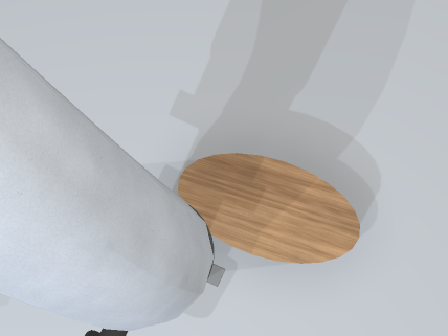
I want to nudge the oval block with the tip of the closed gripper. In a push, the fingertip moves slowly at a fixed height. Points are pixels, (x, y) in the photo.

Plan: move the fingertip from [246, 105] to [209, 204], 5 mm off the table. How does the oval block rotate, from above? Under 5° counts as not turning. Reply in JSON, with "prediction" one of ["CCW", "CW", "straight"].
{"prediction": "CCW"}
